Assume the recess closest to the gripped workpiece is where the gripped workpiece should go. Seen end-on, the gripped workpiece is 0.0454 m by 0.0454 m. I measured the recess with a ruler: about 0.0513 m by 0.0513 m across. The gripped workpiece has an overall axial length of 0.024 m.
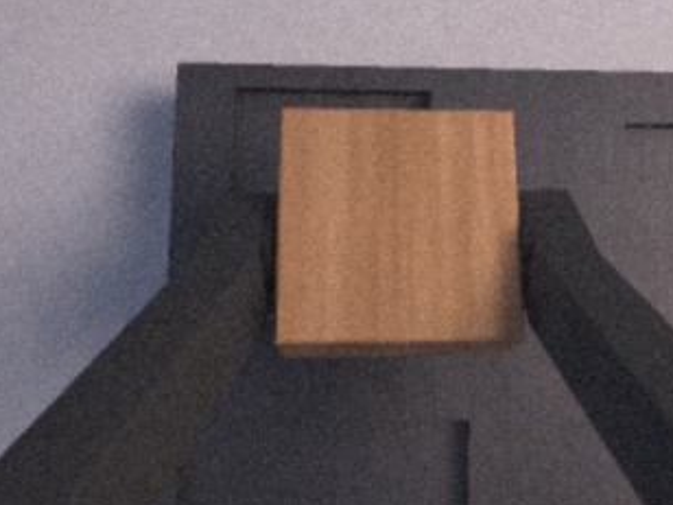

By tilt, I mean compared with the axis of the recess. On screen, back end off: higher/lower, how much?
Higher, 9.0°
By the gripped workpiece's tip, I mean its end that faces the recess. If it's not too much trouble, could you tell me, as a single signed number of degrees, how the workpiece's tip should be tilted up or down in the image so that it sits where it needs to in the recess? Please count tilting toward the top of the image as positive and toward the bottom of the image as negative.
+9.0°
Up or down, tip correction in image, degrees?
Up 9.0°
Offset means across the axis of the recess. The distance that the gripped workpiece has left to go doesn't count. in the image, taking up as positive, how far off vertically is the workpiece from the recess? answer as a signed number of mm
-20 mm
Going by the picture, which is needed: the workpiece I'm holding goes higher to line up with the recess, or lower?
higher
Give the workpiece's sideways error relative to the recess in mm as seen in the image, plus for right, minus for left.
+16 mm
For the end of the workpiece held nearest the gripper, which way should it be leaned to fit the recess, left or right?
left
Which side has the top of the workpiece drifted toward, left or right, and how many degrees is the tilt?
Right, 2.5°
